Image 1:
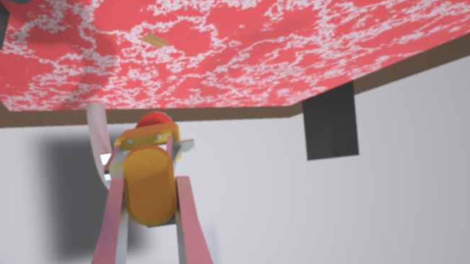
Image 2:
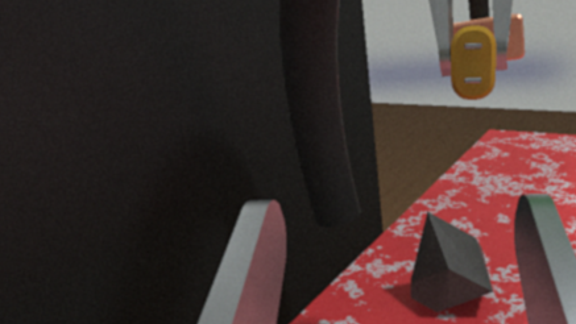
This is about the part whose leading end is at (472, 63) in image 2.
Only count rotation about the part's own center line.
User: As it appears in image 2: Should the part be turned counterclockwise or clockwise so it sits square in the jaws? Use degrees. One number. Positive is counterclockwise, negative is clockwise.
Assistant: 4
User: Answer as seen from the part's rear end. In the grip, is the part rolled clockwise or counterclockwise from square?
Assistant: counterclockwise
